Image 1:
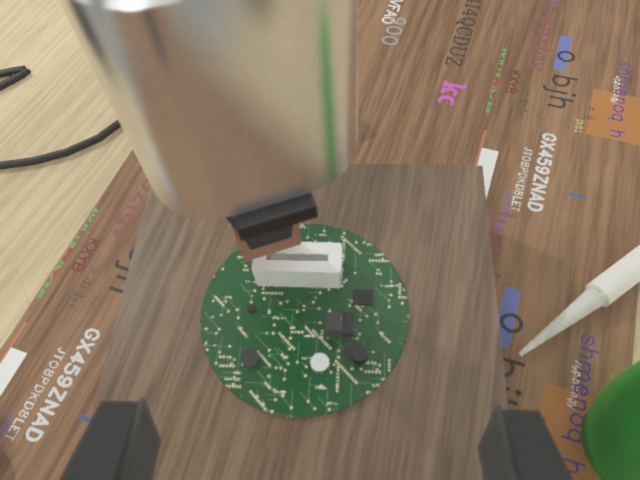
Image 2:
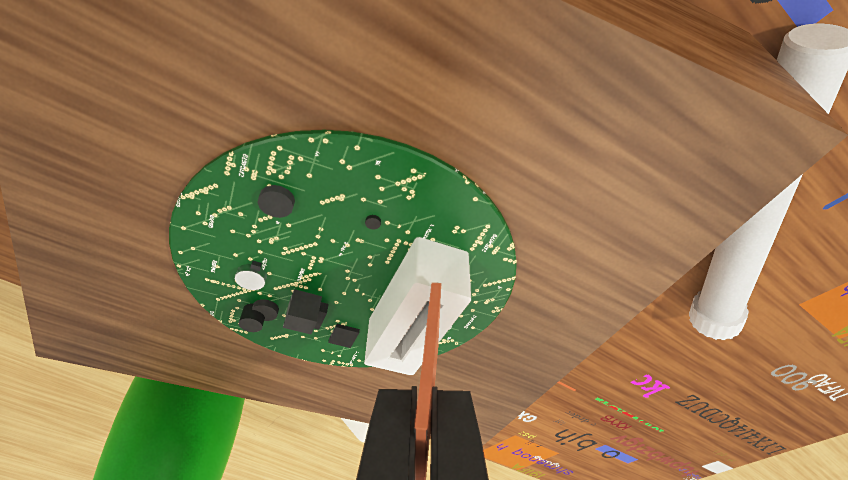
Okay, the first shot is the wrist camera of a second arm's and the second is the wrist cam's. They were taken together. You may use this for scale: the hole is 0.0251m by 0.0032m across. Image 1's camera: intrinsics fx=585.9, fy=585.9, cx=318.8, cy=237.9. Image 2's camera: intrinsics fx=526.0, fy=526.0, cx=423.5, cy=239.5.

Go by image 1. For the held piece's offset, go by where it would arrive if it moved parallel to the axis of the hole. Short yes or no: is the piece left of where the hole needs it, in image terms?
Yes
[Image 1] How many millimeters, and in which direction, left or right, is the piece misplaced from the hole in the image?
9.3 mm, left
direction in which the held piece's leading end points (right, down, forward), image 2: [0.10, -0.70, 0.71]
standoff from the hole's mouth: 1.4 mm
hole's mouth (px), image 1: (297, 256)
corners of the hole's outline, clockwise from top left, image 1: (266, 252), (328, 253), (327, 260), (265, 259)
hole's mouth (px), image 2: (413, 333)
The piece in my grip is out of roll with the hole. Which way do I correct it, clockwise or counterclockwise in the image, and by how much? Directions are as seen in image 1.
Clockwise, by 22.0°.
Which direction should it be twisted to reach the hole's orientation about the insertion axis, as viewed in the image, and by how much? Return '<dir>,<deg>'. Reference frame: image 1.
clockwise,22.0
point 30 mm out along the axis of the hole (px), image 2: (408, 460)
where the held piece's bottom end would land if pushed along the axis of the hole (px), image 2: (435, 311)
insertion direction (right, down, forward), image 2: [0.02, -0.71, 0.71]
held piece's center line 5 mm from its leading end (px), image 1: (271, 245)
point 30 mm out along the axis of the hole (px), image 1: (289, 215)
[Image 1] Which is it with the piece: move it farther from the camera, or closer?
Move it closer to the camera, 3.8 mm.
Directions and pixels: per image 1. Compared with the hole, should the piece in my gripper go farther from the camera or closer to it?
It should go closer to the camera.
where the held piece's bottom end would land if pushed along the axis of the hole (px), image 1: (272, 253)
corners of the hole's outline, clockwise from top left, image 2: (428, 302), (441, 305), (401, 361), (389, 358)
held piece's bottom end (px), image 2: (435, 316)
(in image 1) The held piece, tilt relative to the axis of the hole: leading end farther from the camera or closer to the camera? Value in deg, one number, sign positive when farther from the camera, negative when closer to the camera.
4.5
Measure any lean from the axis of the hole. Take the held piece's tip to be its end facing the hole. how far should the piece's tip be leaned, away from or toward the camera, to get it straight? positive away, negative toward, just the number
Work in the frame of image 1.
-4.5°
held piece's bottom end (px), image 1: (272, 251)
